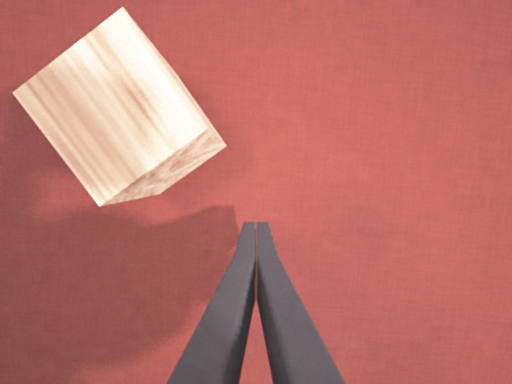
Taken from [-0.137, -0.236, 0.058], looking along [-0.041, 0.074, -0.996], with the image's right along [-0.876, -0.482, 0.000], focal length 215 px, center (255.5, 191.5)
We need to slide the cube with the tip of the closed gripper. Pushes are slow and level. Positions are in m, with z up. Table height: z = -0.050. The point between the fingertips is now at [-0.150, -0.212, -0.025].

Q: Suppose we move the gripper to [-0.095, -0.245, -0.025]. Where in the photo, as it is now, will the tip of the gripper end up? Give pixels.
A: [168, 99]

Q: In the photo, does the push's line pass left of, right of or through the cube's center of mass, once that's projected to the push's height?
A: Right of it

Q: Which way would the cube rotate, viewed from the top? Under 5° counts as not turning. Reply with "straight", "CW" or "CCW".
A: CCW

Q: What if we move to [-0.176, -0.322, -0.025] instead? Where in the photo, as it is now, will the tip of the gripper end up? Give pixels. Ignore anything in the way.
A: [462, 19]

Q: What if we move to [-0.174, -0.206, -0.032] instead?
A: [295, 275]

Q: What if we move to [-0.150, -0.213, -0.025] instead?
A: [256, 240]

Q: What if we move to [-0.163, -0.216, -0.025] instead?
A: [287, 250]
